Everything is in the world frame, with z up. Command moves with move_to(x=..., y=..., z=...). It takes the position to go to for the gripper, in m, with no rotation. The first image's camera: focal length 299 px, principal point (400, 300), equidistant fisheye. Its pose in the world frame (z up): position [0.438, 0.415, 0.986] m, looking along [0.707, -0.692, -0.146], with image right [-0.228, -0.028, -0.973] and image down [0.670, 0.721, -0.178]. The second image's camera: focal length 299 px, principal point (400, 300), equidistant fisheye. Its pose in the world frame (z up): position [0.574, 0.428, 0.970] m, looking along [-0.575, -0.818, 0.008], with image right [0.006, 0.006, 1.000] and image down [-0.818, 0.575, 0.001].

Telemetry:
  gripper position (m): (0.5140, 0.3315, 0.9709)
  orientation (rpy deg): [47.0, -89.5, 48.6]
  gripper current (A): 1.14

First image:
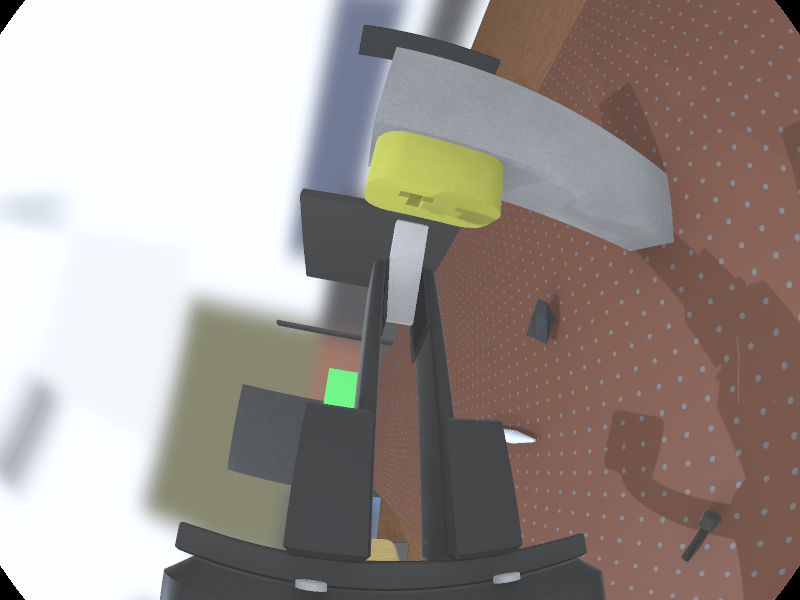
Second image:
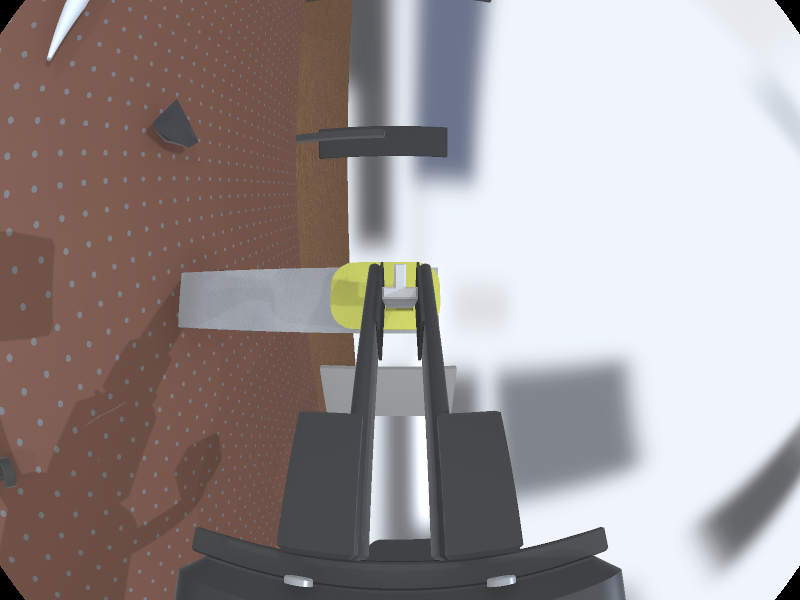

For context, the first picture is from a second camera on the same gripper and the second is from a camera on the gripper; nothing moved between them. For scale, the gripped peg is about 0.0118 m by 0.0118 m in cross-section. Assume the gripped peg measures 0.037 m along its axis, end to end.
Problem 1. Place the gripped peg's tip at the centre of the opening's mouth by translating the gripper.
move_to(x=0.5073, y=0.3231, z=0.9706)
